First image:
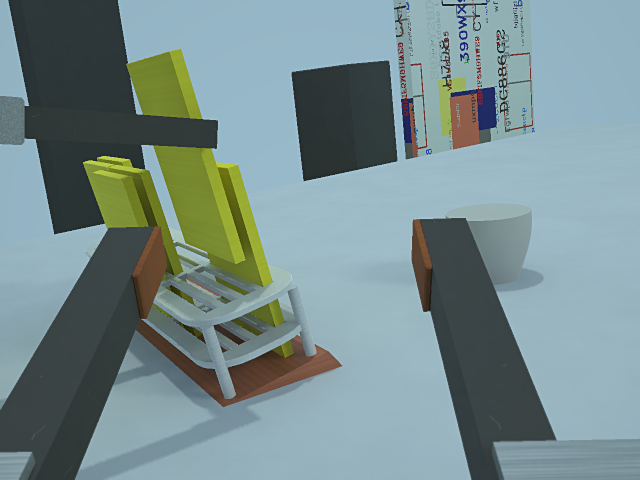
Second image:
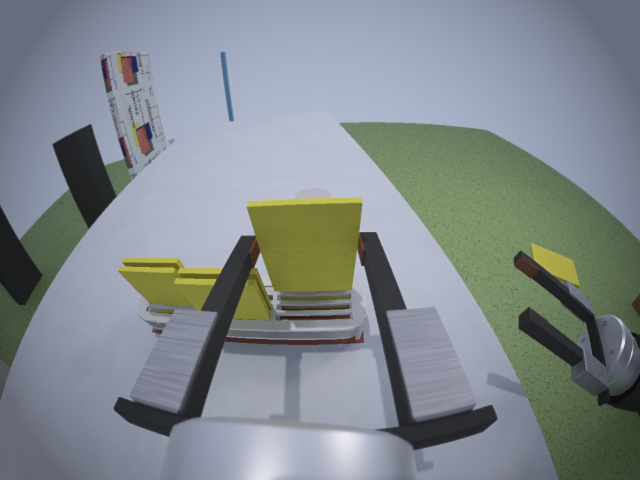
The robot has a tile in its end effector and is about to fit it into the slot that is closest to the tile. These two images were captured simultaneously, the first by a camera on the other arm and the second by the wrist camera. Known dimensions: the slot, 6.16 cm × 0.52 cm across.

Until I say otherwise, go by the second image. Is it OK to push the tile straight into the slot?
Yes. It's lined up and straight, so slide it straight in.

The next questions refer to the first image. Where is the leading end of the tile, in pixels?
[213, 251]

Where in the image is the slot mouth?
[222, 279]

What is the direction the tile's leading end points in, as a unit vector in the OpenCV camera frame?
[0.25, 0.92, 0.30]

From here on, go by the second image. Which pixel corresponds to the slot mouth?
[313, 297]

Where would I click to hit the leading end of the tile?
[312, 288]

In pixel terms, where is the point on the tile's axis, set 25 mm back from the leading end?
[310, 271]

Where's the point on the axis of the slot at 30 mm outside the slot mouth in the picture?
[311, 278]

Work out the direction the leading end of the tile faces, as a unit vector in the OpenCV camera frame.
[0.03, 0.66, 0.75]

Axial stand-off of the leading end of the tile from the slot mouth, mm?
14 mm

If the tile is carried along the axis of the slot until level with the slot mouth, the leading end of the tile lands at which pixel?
[313, 297]

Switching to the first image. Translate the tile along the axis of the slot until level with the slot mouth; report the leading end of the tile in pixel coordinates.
[222, 279]
